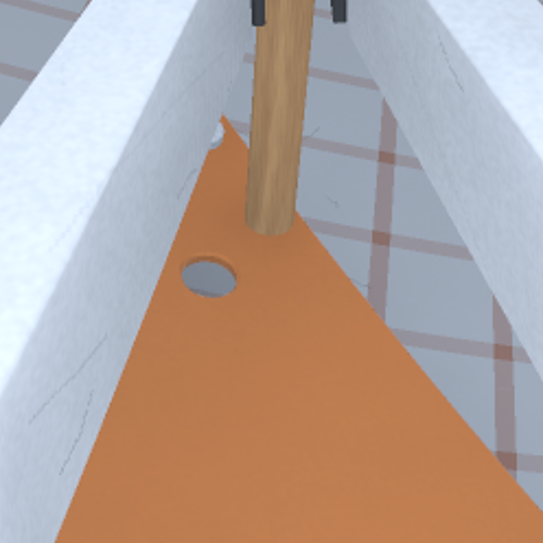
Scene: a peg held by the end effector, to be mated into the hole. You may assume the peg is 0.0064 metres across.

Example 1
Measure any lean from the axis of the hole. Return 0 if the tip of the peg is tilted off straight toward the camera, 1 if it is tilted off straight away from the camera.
0

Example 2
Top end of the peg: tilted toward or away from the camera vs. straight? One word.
away

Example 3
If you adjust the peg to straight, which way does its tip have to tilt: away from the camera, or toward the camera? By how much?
Away from the camera, 2 degrees

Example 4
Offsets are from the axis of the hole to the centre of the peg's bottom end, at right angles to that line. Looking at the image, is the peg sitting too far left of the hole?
No

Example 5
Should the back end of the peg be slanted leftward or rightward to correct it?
It should be slanted rightward.

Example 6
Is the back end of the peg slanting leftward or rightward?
It slants leftward.

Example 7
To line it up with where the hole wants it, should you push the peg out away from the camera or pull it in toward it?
Pull in

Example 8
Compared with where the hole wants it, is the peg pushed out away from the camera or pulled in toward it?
Pushed out
